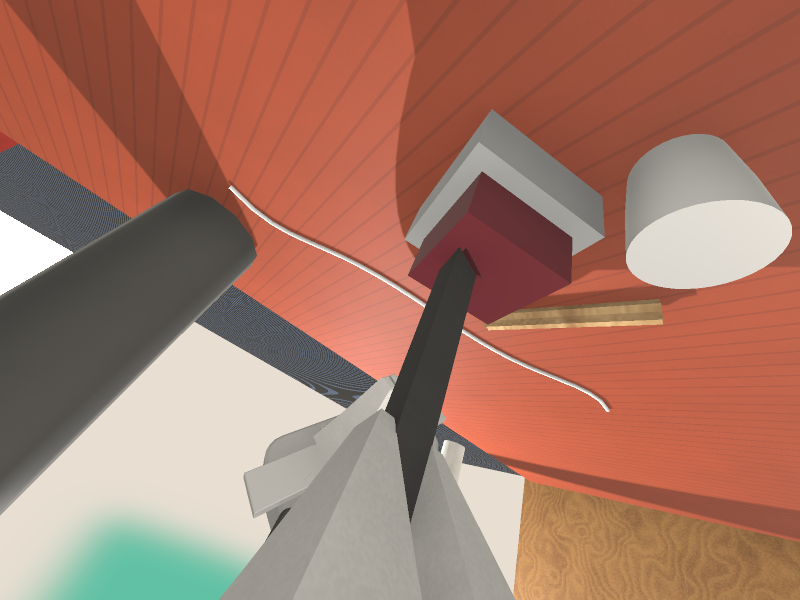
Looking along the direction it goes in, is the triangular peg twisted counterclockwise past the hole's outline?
Yes.

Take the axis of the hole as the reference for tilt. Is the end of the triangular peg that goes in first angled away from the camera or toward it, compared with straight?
away

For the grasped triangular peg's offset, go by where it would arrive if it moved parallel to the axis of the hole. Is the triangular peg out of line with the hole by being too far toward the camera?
Yes

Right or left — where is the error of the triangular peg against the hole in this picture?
Left

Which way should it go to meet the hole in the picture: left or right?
Right

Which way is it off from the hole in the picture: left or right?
Left
